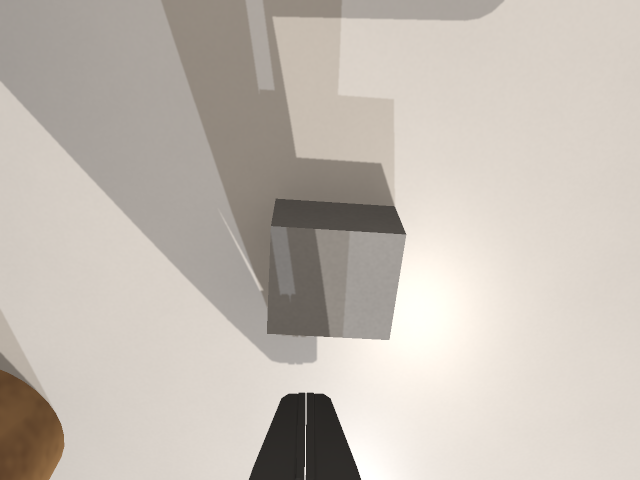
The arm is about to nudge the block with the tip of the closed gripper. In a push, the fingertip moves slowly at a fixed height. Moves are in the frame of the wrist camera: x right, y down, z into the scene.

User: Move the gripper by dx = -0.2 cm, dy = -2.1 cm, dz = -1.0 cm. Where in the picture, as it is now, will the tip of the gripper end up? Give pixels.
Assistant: (296, 306)

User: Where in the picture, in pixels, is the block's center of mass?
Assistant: (332, 268)

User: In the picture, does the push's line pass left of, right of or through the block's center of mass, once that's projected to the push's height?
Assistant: Left of it

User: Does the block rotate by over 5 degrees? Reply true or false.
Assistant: true
